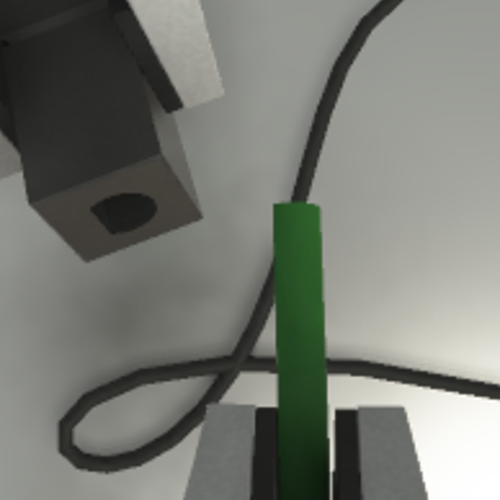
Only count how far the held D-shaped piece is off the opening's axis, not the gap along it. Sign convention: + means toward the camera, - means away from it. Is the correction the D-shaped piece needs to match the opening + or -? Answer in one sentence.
The correction is +.
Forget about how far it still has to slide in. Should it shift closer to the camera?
Yes
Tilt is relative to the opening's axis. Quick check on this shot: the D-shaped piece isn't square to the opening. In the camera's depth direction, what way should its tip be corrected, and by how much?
Away from the camera, 17°
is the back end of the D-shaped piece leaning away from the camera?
yes
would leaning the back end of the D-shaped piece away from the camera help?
no
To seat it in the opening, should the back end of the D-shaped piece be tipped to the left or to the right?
right
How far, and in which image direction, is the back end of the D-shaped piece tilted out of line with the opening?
16° to the left
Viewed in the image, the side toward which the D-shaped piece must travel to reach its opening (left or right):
Left
